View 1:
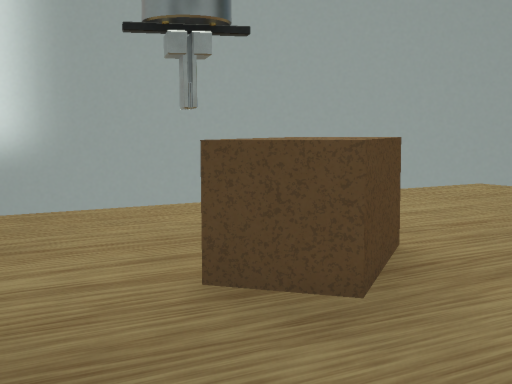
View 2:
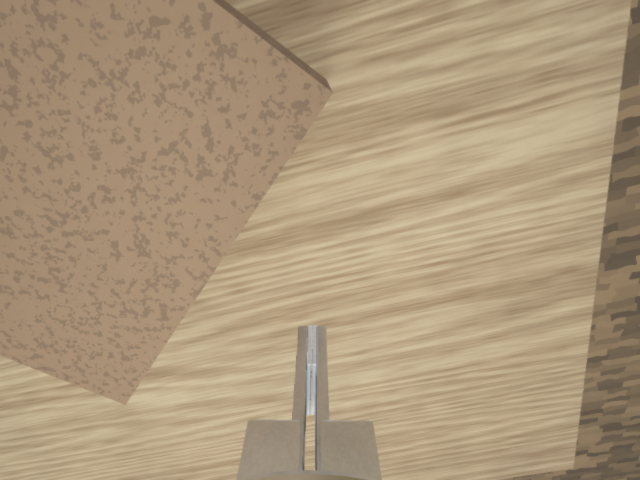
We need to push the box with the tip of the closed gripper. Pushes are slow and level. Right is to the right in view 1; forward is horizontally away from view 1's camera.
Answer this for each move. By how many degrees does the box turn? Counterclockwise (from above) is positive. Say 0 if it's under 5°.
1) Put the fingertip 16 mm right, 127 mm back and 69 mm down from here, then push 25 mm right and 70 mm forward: -11
